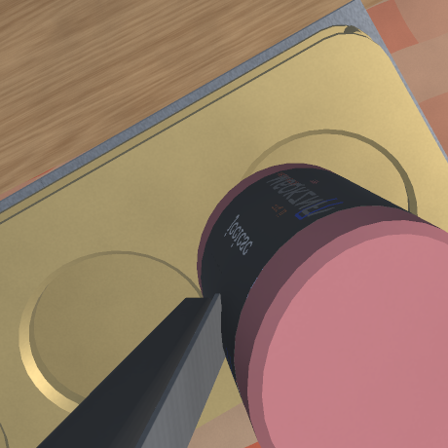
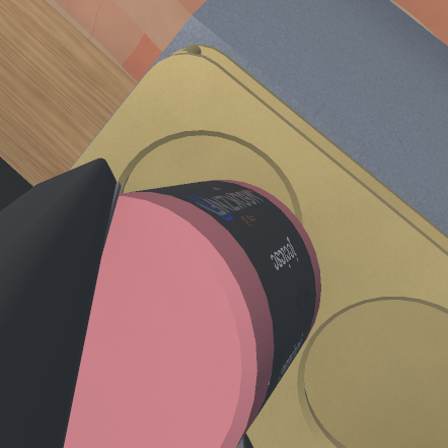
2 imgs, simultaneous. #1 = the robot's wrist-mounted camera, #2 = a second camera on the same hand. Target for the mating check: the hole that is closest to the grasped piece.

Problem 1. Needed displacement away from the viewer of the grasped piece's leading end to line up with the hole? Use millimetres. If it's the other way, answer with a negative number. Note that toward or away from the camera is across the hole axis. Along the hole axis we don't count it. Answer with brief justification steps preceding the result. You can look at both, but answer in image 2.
Image 2: leading end at [228, 273], hole at [203, 226]
Image 1: leading end at [287, 250], hole at [325, 219]
Let g be the gap along the axis, d the offset away from image 2's camera, and s the offset to the right in image 2
s ≈ 9.8 mm
In image 2 it looks 9.8 mm out along the axis: 0.38 g + 0.92 d - 0.06 s = 9.8
In image 1 it looks 7.2 mm out along the axis: 0.4 g - 0.58 d + 0.71 s = 7.2
Solving: g = 10.6 mm, d = 6.9 mm
Final answer: -6.9

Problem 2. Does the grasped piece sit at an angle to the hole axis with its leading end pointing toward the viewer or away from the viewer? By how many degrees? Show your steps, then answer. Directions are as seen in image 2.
Leading end at [228, 273]
50 mm back along its center line: [152, 320]
If it were straight, that would be at [207, 389]
The difference has a component of 41.0 px toward the viewer
At about 4.69 px/mm, that's 41.0 / 4.69 = 8.7 mm
Its rear end leans asin(8.7 / 50) = 10° that way, so its leading end points away from the viewer
Final answer: 10° away
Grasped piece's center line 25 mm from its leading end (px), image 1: [315, 281]
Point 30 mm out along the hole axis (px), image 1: [330, 267]
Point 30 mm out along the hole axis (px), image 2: [189, 272]
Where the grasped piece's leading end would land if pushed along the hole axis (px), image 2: [230, 257]
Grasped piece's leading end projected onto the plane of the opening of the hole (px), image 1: [288, 234]
